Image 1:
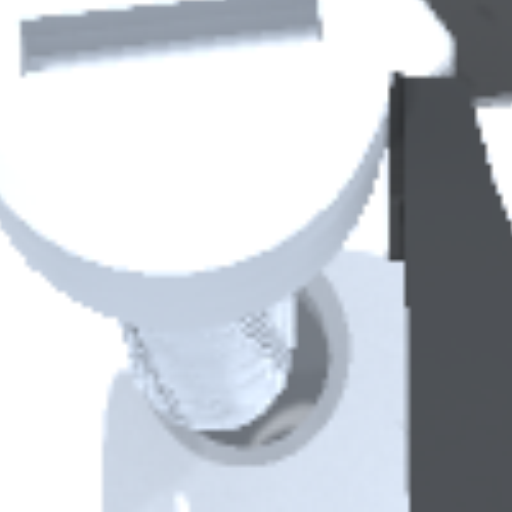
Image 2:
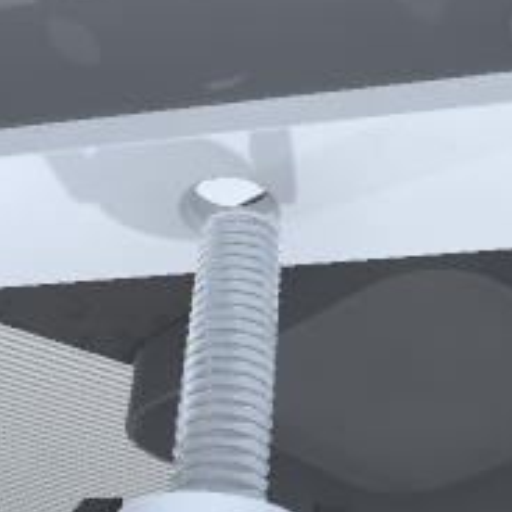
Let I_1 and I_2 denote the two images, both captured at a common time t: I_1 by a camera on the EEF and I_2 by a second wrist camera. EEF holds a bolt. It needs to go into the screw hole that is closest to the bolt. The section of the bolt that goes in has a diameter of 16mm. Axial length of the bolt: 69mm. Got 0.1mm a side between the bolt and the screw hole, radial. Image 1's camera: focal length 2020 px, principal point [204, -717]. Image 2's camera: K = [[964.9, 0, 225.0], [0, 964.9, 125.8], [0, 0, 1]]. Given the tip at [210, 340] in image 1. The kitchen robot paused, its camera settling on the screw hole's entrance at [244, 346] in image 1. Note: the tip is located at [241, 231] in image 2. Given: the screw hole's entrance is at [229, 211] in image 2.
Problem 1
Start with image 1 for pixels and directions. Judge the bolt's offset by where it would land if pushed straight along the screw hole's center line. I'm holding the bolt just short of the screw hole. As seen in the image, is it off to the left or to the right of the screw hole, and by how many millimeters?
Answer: To the left, 2.9 mm
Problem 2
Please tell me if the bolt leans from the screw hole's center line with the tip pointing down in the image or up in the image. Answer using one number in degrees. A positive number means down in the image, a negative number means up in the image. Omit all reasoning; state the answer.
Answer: +2
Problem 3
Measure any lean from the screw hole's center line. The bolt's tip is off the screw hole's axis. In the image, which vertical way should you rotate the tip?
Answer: Up
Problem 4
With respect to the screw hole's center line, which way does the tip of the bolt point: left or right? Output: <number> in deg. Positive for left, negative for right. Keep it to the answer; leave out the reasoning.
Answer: +1
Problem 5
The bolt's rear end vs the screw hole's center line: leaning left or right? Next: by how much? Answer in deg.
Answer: 1° right
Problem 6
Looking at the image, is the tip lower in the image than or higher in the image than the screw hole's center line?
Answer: Lower
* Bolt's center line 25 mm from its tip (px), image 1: [198, 250]
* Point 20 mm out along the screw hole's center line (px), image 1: [233, 286]
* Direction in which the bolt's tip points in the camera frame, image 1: [0.04, 0.69, 0.73]
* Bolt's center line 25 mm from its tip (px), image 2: [231, 348]
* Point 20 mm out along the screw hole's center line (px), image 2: [222, 296]
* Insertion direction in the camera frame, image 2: [0.07, -0.72, 0.69]
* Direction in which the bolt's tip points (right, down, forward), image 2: [0.08, -0.74, 0.66]
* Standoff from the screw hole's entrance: 5.8 mm
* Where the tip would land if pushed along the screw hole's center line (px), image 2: [243, 208]
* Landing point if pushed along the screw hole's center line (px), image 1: [214, 356]
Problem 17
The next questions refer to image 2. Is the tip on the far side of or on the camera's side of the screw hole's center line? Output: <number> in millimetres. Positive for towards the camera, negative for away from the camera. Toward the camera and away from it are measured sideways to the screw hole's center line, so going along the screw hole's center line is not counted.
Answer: +1.3
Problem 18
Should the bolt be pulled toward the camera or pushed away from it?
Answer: pushed
